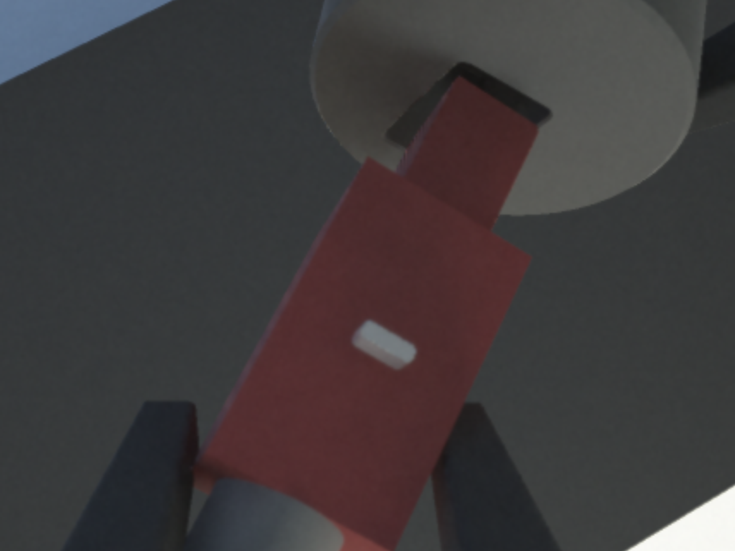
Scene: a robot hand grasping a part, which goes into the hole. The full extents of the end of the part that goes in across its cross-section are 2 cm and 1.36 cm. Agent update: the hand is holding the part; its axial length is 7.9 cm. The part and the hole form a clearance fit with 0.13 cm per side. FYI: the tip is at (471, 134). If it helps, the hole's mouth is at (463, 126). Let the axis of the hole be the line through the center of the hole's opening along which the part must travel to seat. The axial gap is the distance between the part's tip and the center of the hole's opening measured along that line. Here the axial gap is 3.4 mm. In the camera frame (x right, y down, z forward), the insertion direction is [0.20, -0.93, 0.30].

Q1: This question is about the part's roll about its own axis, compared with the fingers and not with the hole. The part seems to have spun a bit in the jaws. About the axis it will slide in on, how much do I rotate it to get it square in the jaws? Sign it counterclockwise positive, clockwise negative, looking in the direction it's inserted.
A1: 15°

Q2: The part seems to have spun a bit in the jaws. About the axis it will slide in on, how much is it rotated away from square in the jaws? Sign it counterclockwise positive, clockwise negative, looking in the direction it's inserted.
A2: -15°

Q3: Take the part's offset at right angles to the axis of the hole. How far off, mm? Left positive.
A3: -2 mm

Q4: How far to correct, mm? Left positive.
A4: 2 mm

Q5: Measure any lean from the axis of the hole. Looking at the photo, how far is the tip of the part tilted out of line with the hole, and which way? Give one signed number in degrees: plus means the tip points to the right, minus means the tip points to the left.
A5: 14°

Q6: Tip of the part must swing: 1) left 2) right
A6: 1

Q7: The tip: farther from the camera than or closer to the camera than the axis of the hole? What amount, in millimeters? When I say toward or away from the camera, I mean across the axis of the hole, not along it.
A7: Closer, 3 mm

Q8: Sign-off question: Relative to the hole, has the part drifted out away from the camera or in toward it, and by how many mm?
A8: In toward the camera, 3 mm

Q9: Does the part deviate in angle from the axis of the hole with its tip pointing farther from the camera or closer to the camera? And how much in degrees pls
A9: 0 deg

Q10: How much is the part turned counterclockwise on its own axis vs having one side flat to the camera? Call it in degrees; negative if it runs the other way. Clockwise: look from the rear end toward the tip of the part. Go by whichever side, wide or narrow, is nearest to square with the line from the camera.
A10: -8

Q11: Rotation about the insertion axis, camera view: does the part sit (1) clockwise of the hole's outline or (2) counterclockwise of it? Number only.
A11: 2

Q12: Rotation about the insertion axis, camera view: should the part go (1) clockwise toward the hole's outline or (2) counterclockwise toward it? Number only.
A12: 1

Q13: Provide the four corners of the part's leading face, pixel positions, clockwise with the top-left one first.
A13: (459, 76), (538, 126), (482, 185), (412, 141)

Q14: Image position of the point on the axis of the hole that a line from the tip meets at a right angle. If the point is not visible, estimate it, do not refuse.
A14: (459, 145)

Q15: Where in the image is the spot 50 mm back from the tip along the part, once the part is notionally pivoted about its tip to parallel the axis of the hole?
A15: (411, 453)

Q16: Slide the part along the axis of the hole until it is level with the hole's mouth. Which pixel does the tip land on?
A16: (475, 115)
